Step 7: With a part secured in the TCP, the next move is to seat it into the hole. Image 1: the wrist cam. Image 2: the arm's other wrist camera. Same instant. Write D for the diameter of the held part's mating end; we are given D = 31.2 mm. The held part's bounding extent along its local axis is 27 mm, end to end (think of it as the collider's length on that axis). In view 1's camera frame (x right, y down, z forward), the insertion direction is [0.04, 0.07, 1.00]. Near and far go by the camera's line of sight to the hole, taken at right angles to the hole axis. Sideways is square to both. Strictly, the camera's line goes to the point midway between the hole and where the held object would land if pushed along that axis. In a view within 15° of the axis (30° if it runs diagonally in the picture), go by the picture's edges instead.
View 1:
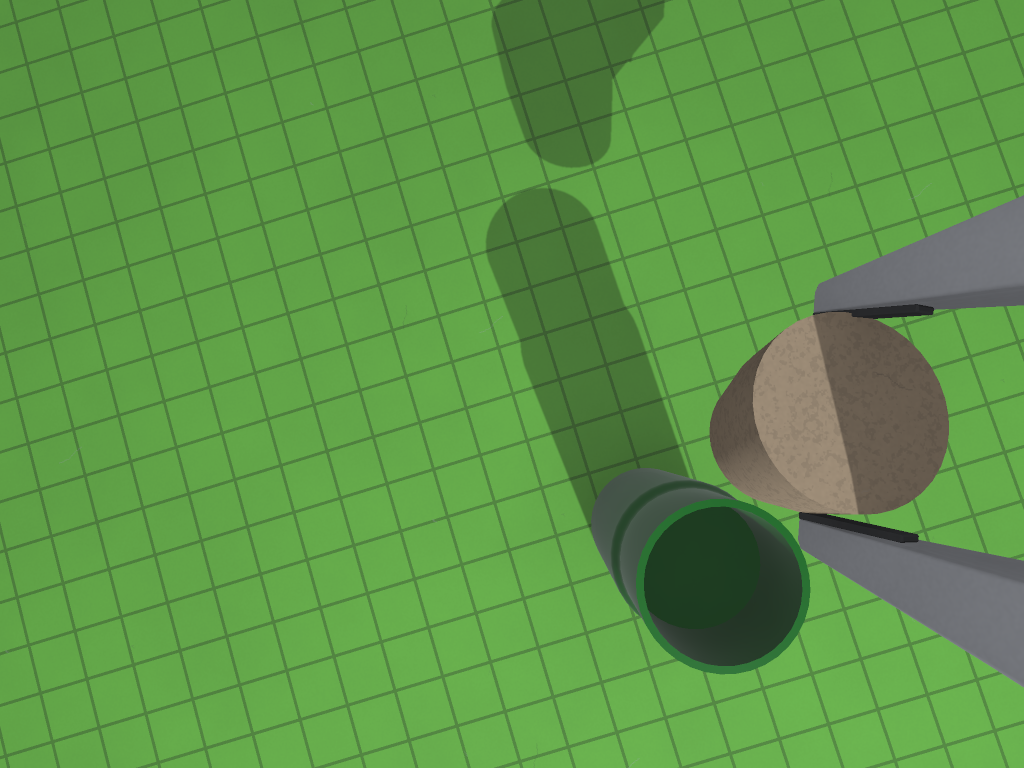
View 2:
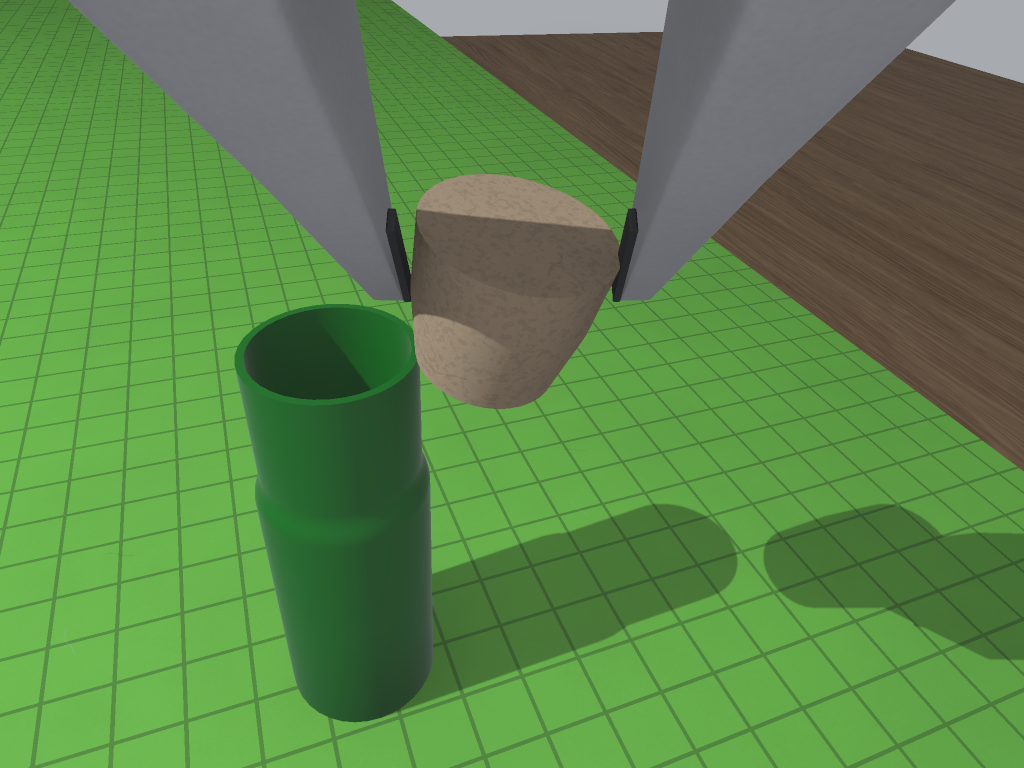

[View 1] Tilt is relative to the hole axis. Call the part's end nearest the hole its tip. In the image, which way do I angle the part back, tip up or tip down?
Tip up

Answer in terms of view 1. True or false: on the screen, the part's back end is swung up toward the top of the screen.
True

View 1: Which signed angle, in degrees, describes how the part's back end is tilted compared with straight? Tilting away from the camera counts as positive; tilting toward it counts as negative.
+5°
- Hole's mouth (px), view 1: (722, 585)
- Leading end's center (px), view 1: (772, 437)
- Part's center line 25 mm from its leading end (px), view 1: (843, 412)
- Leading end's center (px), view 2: (485, 356)
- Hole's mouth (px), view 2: (329, 349)
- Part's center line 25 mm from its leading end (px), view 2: (517, 243)
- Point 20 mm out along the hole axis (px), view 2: (318, 255)
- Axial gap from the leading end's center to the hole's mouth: 5 mm
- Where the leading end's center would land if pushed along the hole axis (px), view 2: (484, 377)
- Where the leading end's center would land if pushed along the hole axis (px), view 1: (765, 437)

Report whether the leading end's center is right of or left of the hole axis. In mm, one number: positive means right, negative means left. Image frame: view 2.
+29

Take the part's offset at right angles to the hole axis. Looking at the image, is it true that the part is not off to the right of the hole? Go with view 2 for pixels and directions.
No
